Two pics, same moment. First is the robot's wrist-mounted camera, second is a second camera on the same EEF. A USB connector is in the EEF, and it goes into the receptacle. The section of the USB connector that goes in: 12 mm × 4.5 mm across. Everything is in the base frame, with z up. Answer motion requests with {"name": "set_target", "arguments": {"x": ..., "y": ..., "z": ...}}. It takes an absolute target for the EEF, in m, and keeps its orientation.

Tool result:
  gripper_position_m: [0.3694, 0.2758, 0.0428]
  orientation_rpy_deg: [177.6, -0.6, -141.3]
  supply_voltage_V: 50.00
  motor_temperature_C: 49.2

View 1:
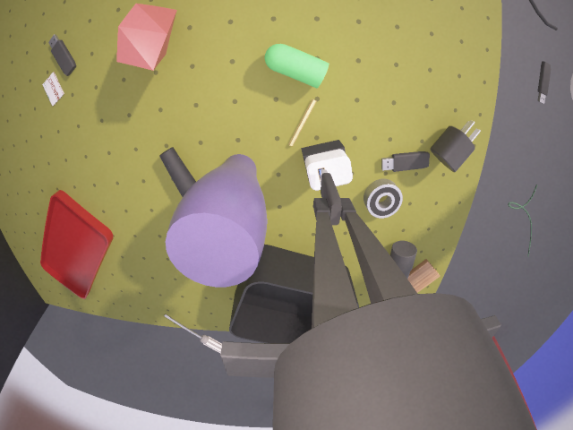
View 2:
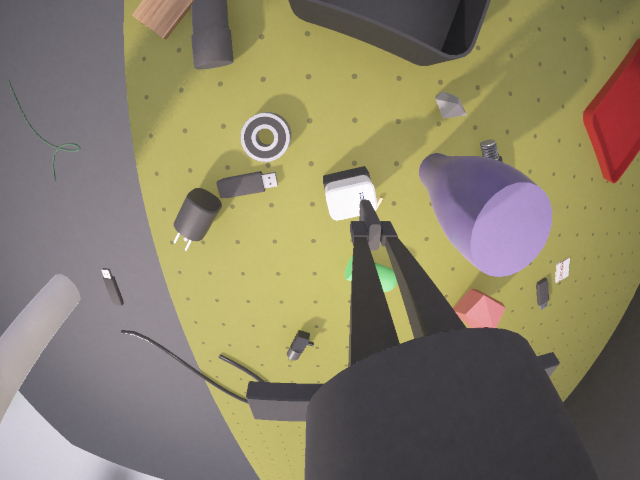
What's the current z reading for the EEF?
0.0428

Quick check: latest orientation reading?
[177.6, -0.6, -141.3]
